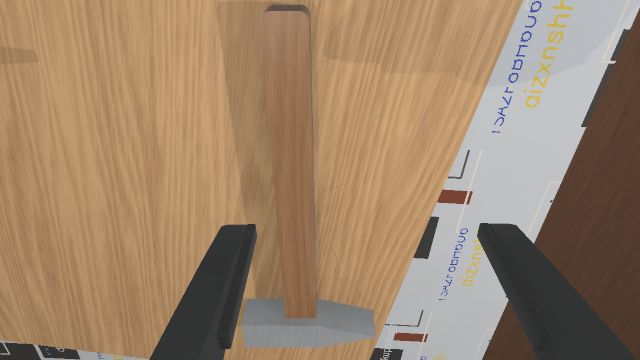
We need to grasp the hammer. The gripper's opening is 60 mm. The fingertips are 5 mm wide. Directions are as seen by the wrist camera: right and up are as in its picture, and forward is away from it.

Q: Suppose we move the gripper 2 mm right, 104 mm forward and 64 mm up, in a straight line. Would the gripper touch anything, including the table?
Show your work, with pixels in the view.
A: Path of the gripper's tip: (366, 229) to (347, 84)
Height above the table: 148 mm to 26 mm
Nothing is in the way.
Answer: No.
